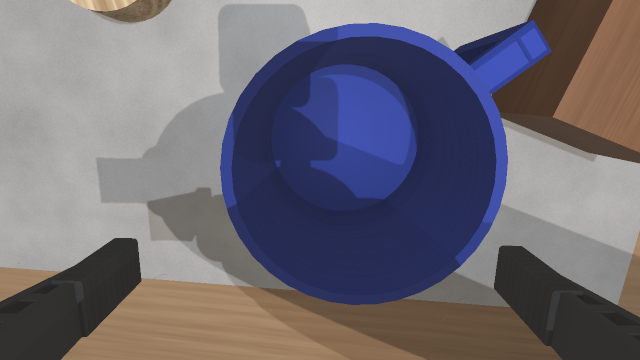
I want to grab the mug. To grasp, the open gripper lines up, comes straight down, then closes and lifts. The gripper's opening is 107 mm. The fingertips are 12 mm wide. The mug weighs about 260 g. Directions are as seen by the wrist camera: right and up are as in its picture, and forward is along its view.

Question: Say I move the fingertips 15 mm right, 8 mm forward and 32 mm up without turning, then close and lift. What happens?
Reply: It's held firmly, and lifts cleanly.

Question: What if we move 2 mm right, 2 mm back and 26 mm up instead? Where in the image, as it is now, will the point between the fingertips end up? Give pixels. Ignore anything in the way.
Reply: (324, 179)

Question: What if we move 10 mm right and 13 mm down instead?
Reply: (351, 308)

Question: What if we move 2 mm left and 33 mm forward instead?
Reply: (314, 244)
